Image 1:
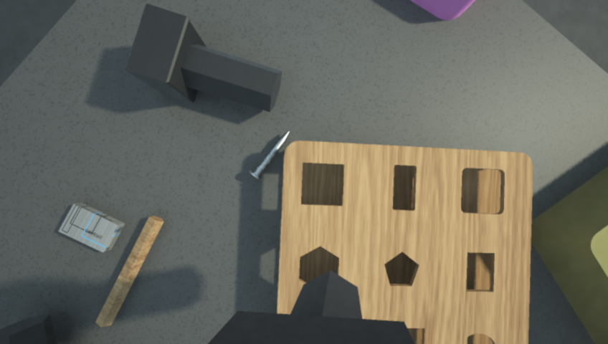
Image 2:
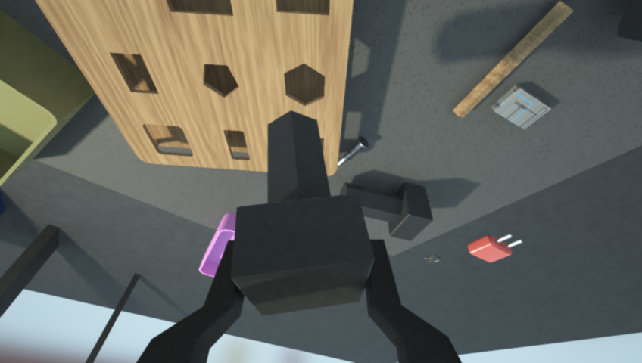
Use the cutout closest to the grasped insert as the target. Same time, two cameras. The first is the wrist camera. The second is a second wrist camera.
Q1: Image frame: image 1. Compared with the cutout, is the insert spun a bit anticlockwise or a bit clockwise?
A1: anticlockwise

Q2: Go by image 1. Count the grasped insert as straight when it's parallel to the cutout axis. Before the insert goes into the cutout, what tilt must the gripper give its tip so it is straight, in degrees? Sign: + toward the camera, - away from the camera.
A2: +7°

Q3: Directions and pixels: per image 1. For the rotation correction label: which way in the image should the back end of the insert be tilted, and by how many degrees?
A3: Right, 10°

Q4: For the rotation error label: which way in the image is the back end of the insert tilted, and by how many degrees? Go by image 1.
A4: Left, 10°

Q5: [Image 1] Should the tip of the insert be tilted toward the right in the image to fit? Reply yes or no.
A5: no

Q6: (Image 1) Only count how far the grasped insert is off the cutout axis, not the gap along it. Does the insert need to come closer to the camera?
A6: No.

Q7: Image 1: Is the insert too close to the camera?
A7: Yes.
